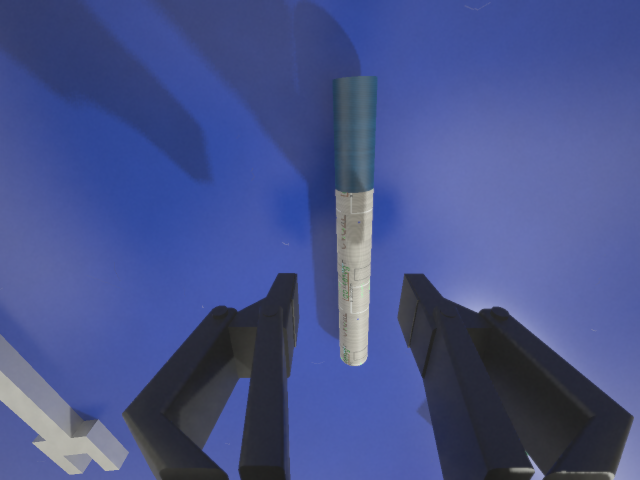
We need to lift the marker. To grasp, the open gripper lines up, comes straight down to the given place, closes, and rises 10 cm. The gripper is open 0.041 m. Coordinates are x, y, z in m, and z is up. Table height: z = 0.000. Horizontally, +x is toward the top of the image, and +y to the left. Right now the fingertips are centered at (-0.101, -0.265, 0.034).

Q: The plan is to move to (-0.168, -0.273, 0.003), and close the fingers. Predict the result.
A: It's held firmly, and lifts cleanly.

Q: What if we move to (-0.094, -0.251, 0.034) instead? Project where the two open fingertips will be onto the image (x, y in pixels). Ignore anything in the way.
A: (262, 282) and (367, 282)

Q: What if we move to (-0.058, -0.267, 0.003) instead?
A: (305, 172) and (399, 171)

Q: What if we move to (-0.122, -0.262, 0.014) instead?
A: (297, 305) and (379, 306)

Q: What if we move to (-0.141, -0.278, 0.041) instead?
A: (331, 380) and (424, 381)

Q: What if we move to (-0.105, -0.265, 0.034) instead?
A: (298, 304) and (399, 304)

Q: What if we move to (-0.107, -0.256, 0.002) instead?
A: (286, 266) and (365, 266)

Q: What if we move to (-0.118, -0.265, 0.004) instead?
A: (304, 287) and (381, 287)
